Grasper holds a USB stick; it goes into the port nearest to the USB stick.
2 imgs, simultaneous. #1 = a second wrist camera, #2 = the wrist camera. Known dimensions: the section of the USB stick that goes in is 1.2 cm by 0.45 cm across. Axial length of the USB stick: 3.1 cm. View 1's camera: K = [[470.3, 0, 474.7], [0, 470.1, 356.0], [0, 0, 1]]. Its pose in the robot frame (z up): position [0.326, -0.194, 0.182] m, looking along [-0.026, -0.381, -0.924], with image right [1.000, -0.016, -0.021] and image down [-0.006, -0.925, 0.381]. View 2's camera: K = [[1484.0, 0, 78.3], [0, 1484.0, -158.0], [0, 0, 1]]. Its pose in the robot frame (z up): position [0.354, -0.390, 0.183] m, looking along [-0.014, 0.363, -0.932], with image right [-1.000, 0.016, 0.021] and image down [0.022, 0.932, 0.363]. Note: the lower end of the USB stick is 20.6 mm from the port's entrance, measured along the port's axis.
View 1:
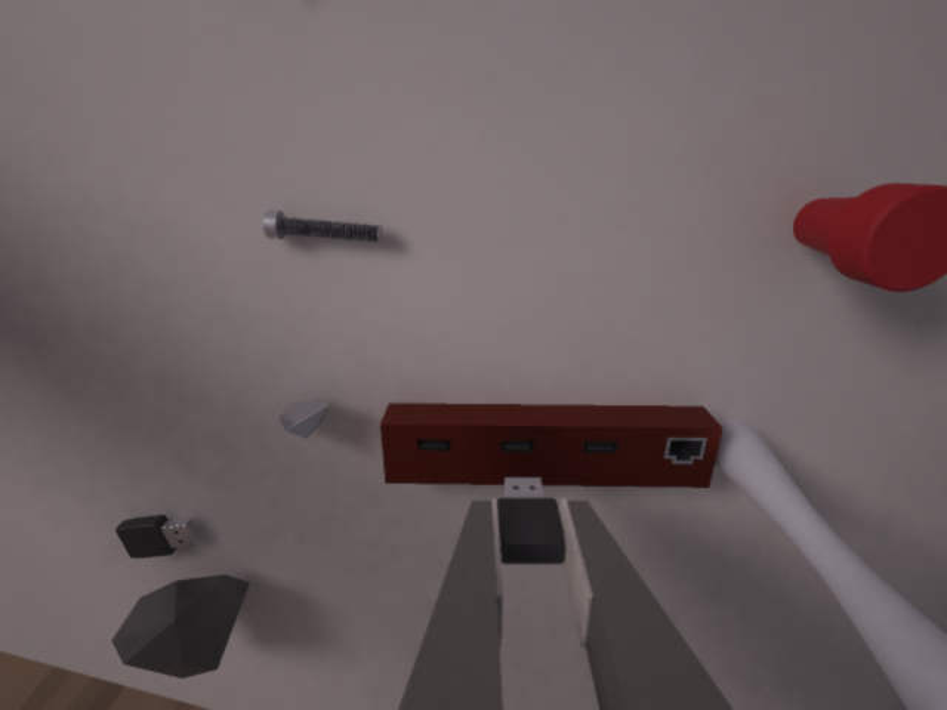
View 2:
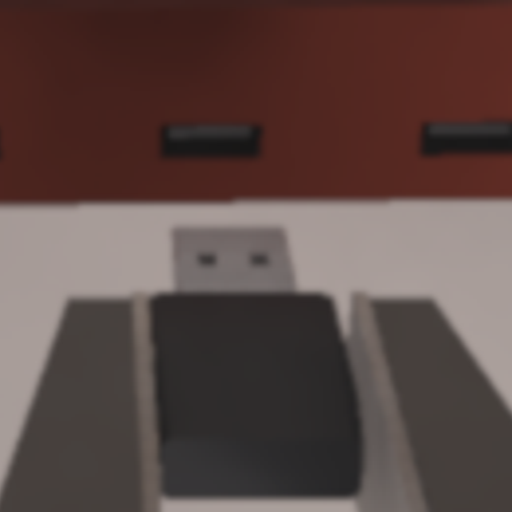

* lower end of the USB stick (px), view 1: (522, 482)
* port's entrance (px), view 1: (517, 446)
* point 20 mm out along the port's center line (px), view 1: (520, 479)
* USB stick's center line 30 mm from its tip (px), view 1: (532, 550)
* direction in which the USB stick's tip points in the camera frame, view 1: [0.00, -0.37, 0.93]
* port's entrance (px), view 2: (210, 141)
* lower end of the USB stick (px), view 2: (227, 243)
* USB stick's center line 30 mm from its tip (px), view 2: (259, 457)
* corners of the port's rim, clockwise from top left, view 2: (159, 124), (263, 123), (261, 158), (158, 159)
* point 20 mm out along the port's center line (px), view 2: (230, 245)
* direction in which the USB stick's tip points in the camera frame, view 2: [0.00, -0.37, 0.93]
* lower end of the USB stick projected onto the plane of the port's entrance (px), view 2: (207, 136)
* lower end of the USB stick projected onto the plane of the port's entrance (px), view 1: (518, 447)
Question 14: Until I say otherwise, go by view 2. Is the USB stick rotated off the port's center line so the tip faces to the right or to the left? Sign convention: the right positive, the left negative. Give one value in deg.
1.3
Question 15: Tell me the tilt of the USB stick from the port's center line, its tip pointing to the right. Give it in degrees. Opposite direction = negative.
1.3
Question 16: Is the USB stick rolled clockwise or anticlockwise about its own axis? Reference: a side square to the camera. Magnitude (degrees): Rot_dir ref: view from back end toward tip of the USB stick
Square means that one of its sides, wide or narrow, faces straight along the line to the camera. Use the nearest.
clockwise, 9.1°
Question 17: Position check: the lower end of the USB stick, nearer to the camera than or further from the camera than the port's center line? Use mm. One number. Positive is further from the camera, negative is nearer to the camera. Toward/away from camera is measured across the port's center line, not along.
-1
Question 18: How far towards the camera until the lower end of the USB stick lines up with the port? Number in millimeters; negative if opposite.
-1
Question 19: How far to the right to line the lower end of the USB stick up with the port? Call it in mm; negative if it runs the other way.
0
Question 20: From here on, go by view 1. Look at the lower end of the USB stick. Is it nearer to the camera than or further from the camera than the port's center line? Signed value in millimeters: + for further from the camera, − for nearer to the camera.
1
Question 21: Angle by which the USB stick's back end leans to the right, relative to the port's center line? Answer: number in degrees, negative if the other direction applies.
1.3
